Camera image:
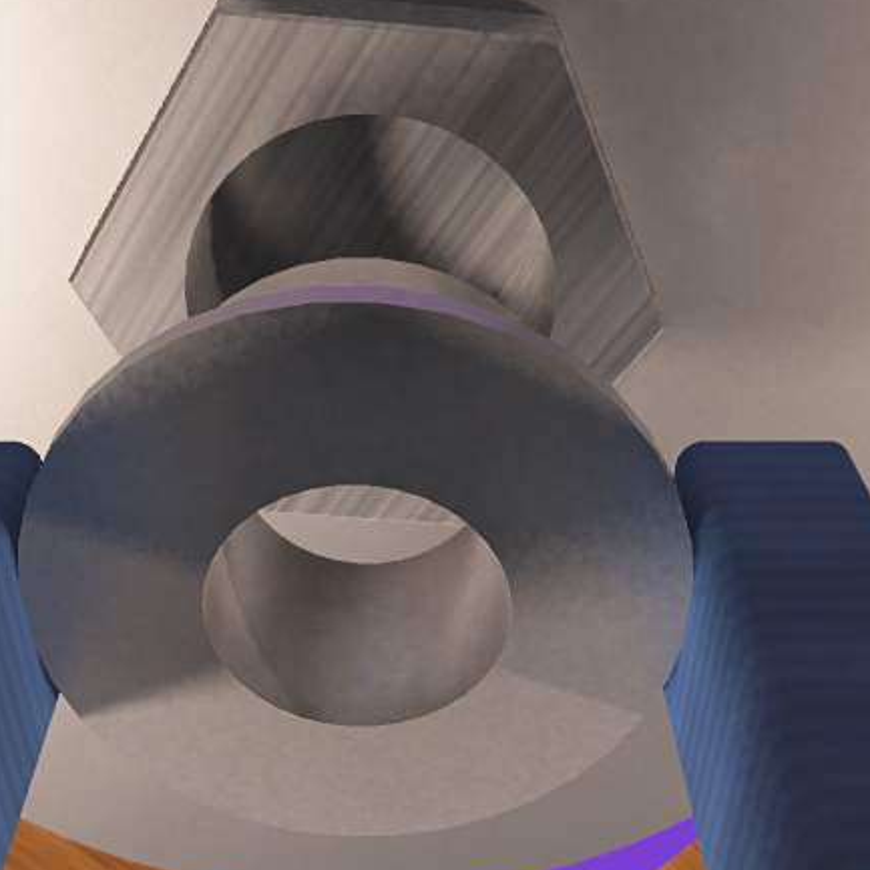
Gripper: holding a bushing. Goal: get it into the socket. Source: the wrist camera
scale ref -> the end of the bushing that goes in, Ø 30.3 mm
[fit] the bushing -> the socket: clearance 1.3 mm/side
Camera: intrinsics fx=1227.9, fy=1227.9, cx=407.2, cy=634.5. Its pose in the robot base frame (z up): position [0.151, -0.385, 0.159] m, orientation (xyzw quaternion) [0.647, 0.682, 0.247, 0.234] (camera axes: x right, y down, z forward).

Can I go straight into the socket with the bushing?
Yes. It's lined up and straight, so push it straight in.
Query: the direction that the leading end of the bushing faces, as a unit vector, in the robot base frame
[0.00, 0.00, -1.00]
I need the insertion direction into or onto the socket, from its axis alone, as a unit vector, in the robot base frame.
[0.00, 0.00, -1.00]
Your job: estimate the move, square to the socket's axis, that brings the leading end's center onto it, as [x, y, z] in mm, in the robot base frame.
[0.2, -0.2, 0.0]
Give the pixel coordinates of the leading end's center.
[365, 458]
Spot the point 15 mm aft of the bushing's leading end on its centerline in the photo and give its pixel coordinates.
[358, 584]
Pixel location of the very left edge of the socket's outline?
[185, 294]
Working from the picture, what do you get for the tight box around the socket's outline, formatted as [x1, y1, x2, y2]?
[185, 114, 556, 464]
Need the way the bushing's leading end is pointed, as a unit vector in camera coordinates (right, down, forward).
[0.00, -0.64, 0.77]
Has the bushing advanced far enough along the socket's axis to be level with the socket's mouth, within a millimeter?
No
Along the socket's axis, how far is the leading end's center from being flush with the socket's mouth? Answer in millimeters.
25.9 mm
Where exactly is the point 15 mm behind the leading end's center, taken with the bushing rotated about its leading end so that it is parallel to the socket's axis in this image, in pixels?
[359, 584]
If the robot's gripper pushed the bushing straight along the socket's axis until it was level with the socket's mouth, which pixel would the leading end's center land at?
[373, 304]
